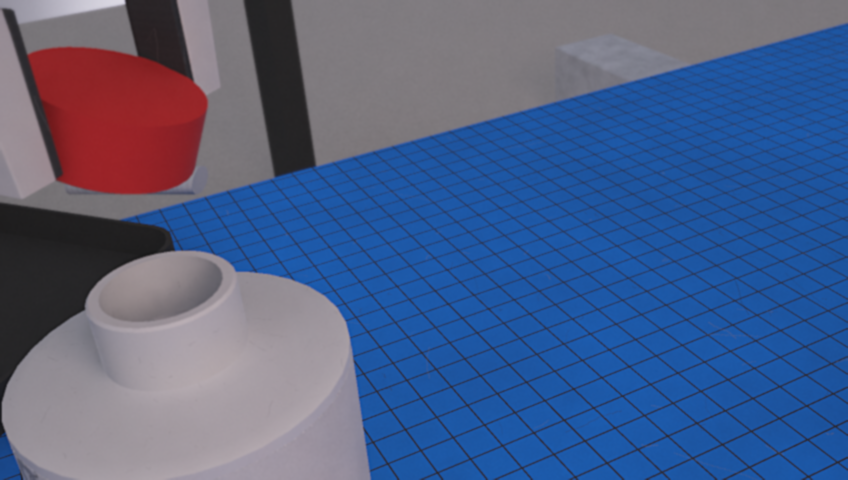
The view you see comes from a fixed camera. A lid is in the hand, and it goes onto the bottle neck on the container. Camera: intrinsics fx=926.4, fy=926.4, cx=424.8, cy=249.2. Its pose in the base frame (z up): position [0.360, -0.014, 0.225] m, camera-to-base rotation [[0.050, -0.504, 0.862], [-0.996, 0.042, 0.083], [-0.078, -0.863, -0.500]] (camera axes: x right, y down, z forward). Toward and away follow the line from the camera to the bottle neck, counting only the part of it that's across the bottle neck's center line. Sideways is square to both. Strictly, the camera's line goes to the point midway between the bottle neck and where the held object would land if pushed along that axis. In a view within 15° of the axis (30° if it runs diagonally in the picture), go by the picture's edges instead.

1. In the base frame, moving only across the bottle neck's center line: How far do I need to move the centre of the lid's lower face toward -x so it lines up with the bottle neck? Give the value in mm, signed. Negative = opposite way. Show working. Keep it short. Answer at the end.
Move to the right ≈ 4.1 mm, along [0.42, -0.91, 0.00]
Move further from the camera ≈ -4.4 mm, along [0.91, 0.42, 0.00]
x: 4.1 × 0.42 + -4.4 × 0.91 = -2.3 mm
Final answer: 2.3
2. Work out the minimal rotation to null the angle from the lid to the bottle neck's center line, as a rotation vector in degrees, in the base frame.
[-22, -2, 0]
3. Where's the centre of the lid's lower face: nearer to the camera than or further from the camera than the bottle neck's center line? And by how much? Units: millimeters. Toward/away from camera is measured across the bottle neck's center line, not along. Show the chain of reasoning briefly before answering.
Leading end at [105, 150], bottle neck at [161, 287]
Gap along the axis ≈ 33.5 mm
Pushed straight on, it lands at [141, 282]
Its miss has a component of 9.4 px further from the camera
Scale that way ≈ 2.12 px/mm
Offset = 9.4 / 2.12 = 4.4 mm
Final answer: further, 4.4 mm
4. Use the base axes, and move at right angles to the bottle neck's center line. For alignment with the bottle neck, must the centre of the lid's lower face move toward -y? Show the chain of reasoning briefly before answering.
Move to the right ≈ 4.1 mm, along [0.42, -0.91, 0.00]
Move further from the camera ≈ -4.4 mm, along [0.91, 0.42, 0.00]
y: 4.1 × -0.91 + -4.4 × 0.42 = -5.6 mm
Final answer: yes
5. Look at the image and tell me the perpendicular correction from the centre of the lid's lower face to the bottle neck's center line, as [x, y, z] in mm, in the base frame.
[-2.3, -5.5, 0.0]
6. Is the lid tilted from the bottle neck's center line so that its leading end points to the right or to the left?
left
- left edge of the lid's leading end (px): [8, 141]
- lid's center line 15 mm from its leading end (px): [115, 86]
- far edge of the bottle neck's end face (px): [152, 255]
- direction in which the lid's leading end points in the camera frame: [-0.30, 0.84, 0.46]
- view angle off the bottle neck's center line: 60 degrees
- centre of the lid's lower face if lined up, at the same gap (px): [126, 153]
